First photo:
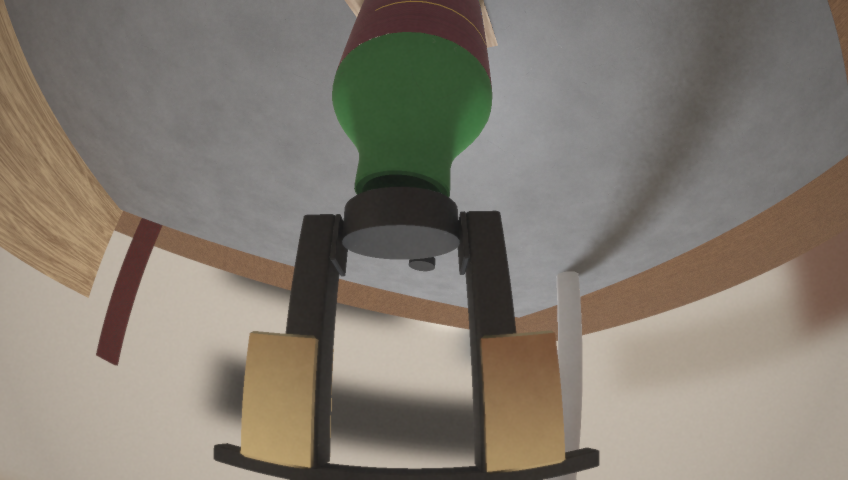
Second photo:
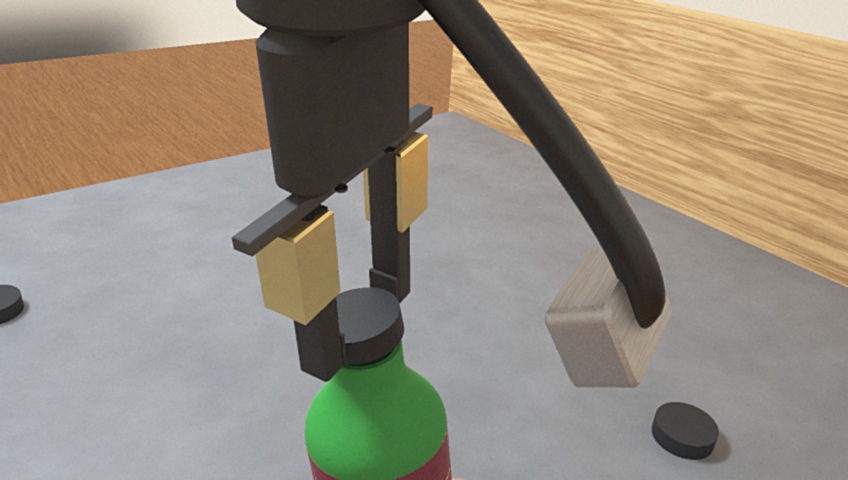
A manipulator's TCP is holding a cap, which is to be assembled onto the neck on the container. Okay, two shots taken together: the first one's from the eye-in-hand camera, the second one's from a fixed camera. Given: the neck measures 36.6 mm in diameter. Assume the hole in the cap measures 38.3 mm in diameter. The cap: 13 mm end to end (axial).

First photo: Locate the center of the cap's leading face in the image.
(401, 211)

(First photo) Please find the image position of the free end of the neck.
(401, 195)

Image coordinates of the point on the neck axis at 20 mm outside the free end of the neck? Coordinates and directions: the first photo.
(396, 245)

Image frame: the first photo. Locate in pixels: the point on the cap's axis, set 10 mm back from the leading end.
(401, 237)

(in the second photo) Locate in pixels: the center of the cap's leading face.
(361, 335)

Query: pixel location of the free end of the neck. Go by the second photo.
(364, 346)

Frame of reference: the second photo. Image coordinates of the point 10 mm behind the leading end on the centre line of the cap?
(357, 318)

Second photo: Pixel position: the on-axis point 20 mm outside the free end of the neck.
(359, 312)

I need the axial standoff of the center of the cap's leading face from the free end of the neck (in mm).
6.7

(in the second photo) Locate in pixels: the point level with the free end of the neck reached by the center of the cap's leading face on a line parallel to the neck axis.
(363, 346)

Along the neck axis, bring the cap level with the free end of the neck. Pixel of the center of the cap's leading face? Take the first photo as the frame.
(402, 195)

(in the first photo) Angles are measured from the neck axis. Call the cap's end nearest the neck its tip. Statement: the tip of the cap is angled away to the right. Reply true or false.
false

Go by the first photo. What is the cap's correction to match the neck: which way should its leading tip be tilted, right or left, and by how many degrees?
Right, 5 degrees

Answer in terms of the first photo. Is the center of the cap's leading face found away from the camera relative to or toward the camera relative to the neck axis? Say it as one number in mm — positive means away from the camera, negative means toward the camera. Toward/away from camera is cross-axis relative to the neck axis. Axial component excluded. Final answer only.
0.6

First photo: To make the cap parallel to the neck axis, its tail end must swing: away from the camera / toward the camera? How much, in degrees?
2° toward
